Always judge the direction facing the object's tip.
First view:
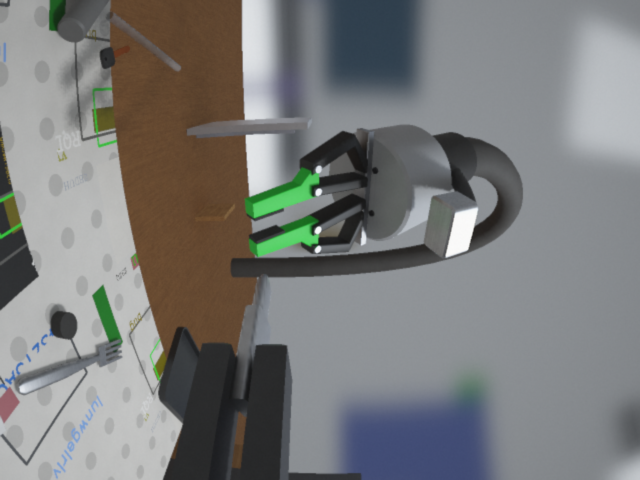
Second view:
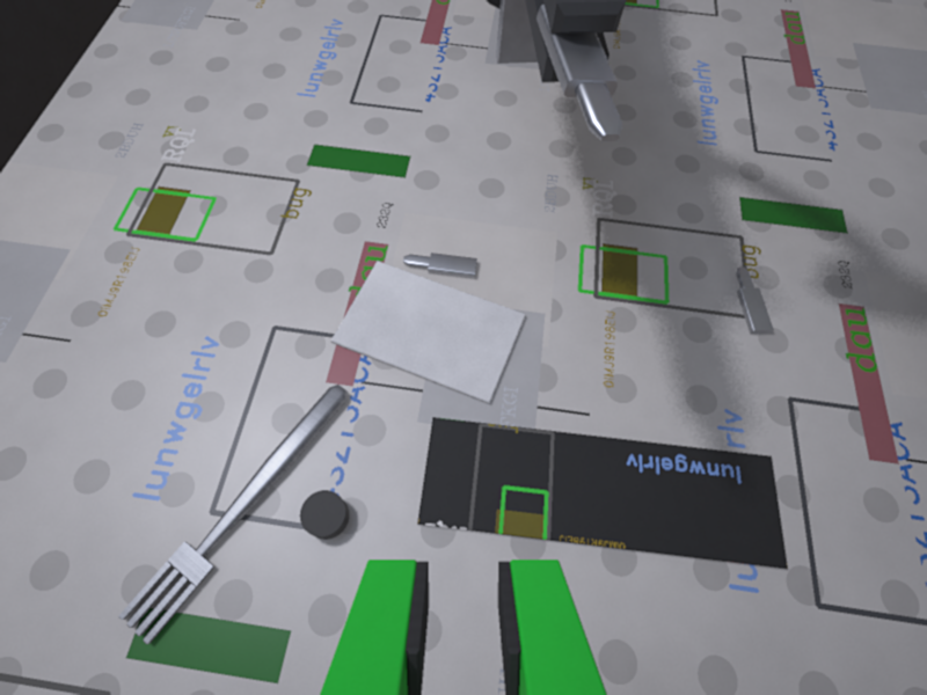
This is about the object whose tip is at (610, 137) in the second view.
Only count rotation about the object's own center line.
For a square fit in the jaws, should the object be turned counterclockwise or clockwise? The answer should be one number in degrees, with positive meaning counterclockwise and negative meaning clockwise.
8.6
